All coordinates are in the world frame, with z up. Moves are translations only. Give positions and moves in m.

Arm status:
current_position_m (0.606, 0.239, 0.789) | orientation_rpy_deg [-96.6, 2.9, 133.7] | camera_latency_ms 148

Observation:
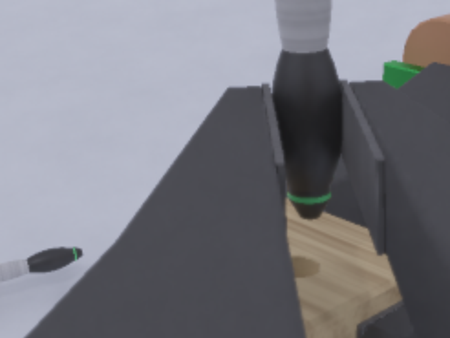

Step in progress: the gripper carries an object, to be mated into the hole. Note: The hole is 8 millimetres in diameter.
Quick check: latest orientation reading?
[-96.6, 2.9, 133.7]
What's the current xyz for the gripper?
(0.606, 0.239, 0.789)
